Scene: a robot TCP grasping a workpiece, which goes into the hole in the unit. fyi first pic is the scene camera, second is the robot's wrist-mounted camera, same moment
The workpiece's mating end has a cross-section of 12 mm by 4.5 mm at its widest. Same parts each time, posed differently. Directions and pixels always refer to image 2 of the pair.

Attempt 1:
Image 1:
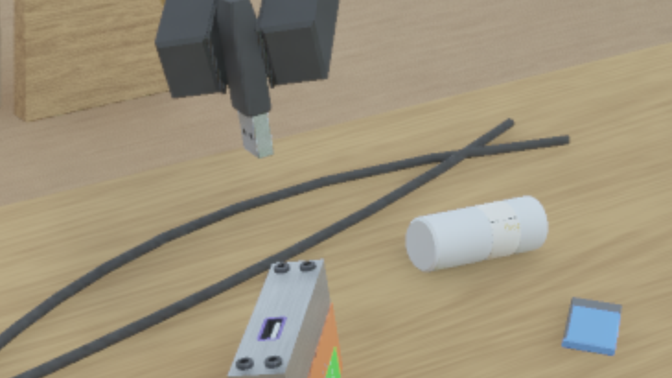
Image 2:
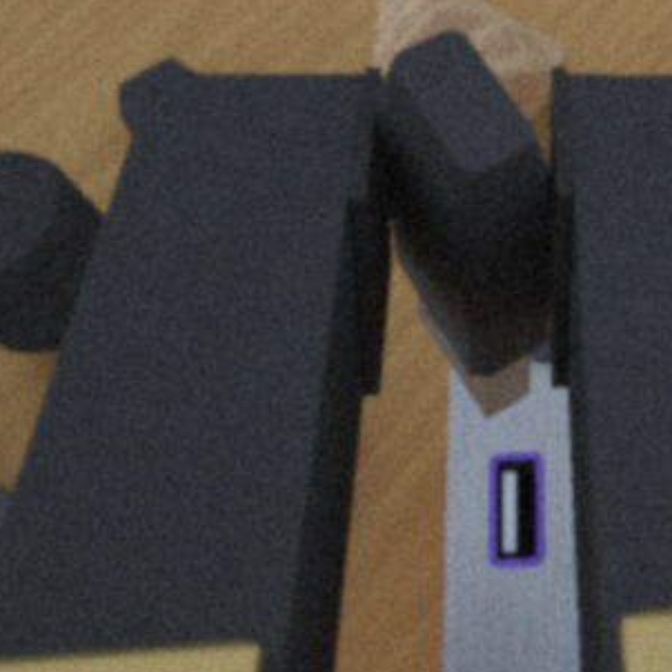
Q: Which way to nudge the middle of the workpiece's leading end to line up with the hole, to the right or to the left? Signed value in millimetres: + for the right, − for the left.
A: +4.2
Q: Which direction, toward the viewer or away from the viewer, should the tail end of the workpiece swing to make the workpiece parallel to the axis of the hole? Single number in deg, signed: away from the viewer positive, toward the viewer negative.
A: +2
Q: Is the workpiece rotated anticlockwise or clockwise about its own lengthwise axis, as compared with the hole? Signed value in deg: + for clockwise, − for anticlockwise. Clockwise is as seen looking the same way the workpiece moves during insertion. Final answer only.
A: -31
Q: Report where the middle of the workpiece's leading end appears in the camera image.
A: (474,354)

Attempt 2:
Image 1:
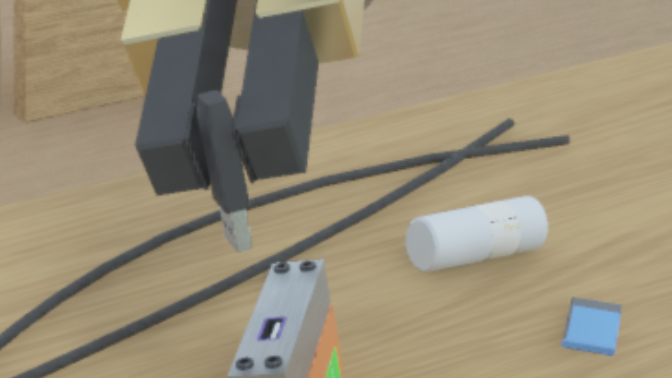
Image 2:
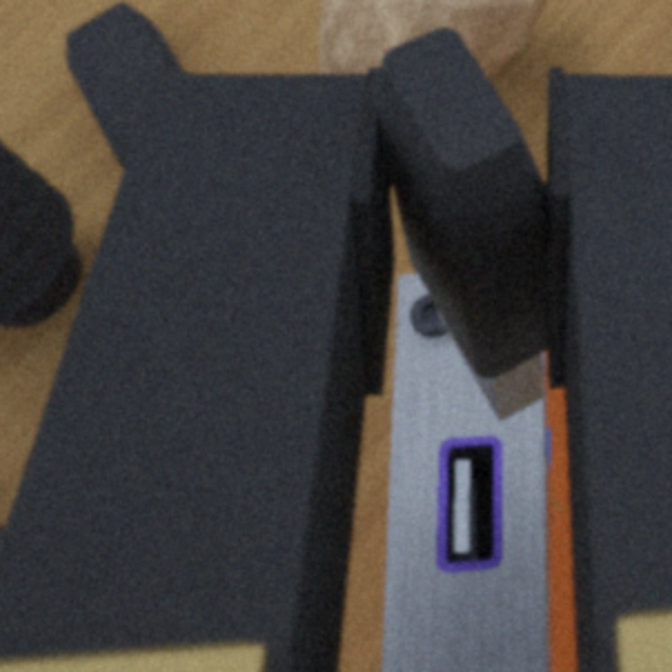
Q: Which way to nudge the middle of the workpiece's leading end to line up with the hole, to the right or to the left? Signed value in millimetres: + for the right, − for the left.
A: -4.4
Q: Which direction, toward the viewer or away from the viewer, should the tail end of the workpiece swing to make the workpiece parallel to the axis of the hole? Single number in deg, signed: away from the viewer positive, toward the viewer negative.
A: 0
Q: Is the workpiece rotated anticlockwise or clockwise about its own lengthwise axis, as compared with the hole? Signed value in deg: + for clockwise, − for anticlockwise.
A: -28
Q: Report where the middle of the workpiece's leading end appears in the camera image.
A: (491,356)

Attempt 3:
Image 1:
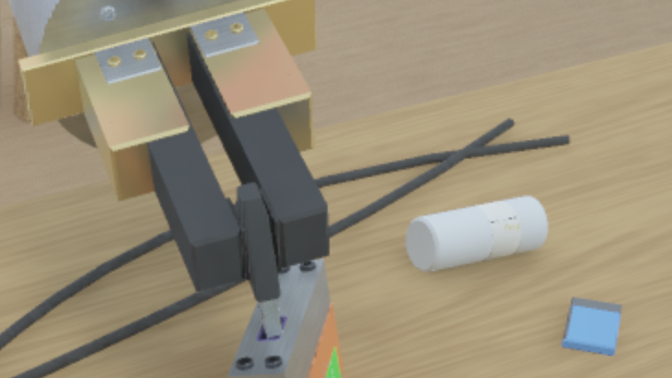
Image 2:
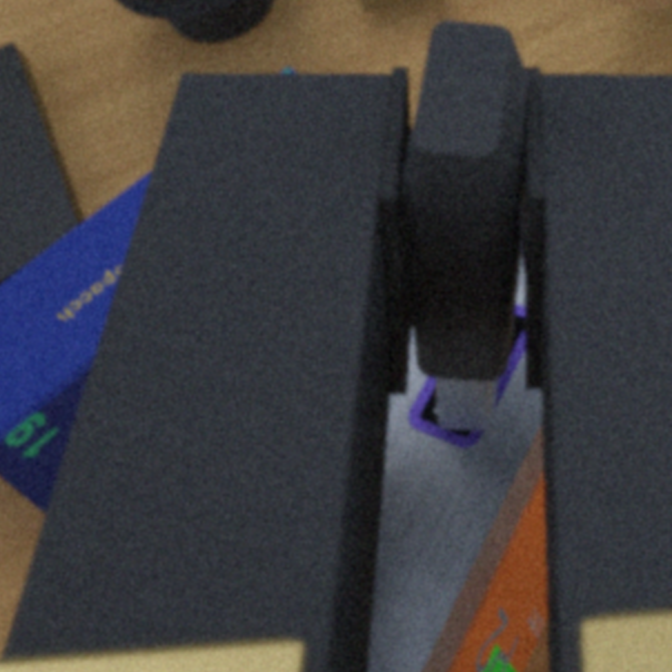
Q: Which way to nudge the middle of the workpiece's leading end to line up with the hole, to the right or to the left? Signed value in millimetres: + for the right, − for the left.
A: +0.1
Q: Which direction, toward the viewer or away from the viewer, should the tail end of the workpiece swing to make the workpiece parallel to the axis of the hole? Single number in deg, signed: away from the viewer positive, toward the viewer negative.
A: -3
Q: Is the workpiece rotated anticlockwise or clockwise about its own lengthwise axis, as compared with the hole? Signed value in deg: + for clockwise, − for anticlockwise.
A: -19
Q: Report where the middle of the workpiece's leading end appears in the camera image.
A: (474,366)

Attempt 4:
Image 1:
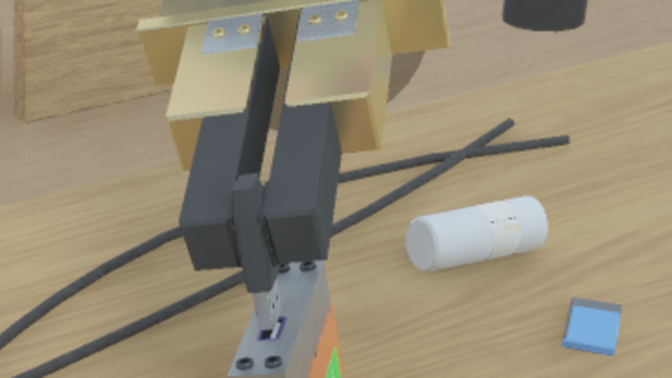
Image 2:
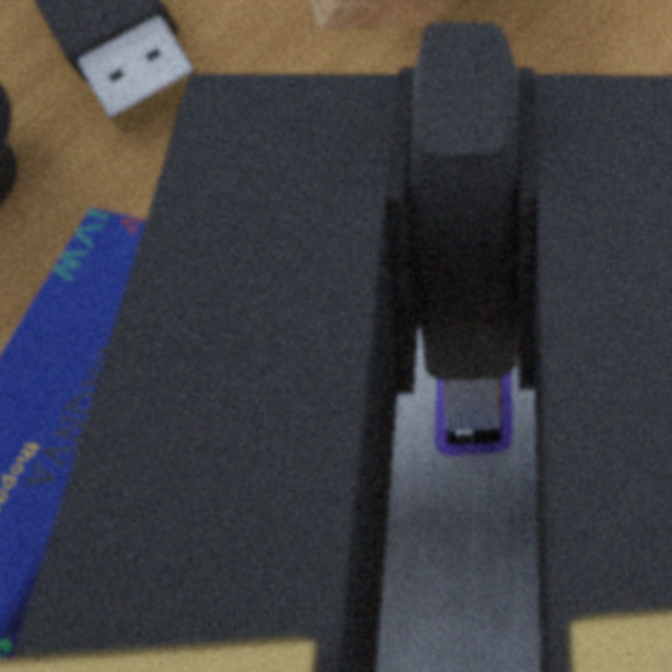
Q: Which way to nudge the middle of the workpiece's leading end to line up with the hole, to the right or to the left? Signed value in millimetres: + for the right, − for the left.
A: 0.0
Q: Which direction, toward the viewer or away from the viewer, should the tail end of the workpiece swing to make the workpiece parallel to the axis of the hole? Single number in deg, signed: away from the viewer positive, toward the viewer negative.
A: 0
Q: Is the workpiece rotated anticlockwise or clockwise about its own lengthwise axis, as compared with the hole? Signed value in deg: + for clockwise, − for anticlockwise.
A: 0
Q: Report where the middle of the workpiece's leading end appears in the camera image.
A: (473,367)

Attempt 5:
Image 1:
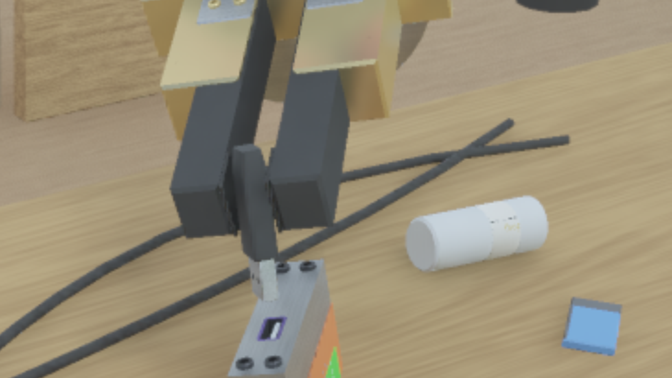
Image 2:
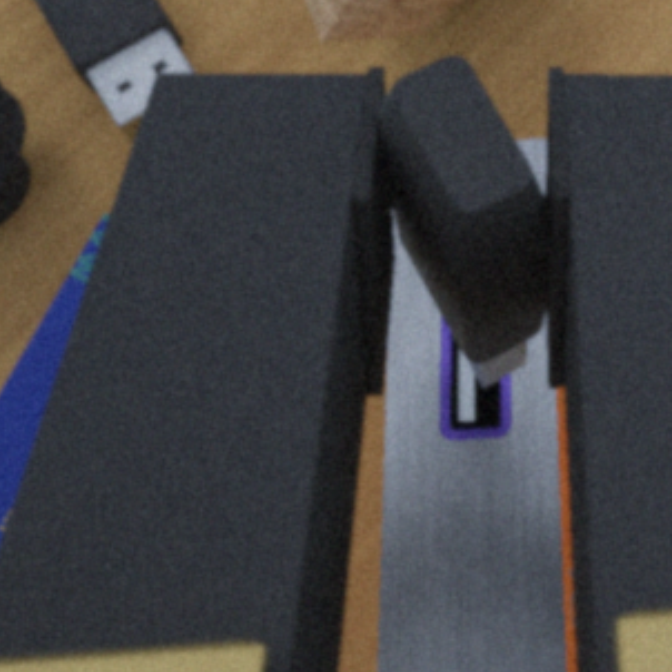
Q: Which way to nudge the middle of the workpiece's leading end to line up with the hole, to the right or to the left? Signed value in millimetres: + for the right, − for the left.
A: 0.0
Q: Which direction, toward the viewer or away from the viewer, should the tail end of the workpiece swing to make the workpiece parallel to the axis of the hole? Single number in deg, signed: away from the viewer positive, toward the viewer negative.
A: +10
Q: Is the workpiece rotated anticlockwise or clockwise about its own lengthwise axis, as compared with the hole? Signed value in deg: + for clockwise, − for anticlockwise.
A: -27
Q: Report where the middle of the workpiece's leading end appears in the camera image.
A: (473,320)

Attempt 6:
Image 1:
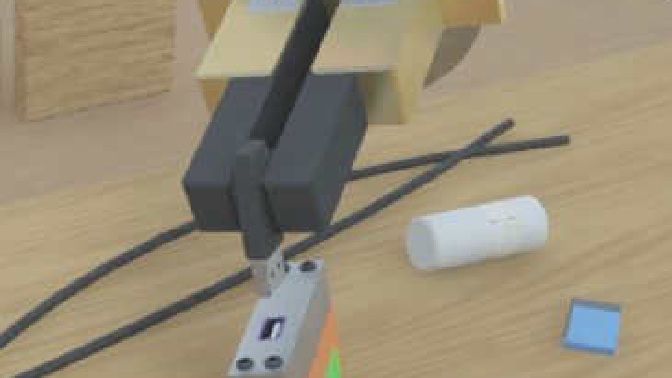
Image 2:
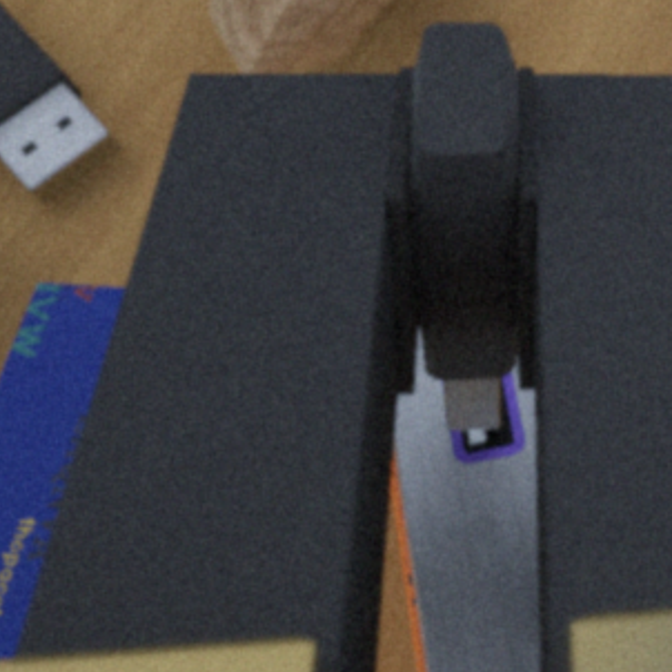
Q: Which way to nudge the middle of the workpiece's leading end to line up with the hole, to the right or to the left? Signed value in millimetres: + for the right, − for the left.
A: +0.5
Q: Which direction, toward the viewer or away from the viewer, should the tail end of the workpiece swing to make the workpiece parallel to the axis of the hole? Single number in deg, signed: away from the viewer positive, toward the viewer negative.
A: 0
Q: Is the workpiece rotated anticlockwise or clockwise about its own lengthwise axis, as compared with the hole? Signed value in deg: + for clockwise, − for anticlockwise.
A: +10
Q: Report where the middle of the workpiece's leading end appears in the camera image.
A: (473,367)
